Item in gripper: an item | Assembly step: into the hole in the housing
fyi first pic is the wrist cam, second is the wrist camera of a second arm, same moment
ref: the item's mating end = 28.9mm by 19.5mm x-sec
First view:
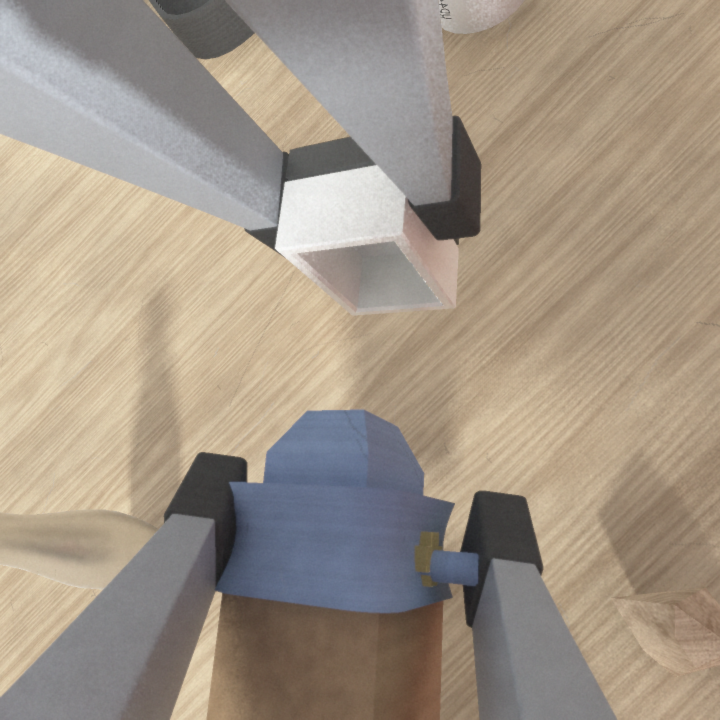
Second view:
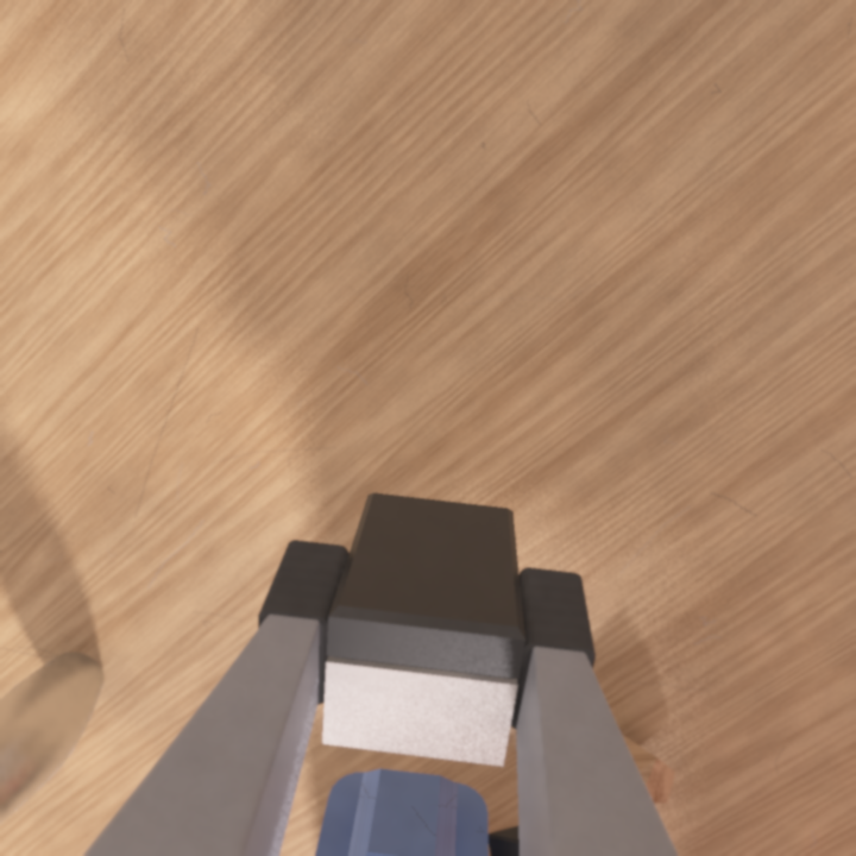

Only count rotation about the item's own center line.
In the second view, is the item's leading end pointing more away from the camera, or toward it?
toward
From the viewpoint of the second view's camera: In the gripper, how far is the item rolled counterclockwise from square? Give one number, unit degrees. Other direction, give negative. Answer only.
-25
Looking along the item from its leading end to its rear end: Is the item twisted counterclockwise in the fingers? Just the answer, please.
no
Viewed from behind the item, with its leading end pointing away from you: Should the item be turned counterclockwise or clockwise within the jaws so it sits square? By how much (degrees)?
clockwise, 25°
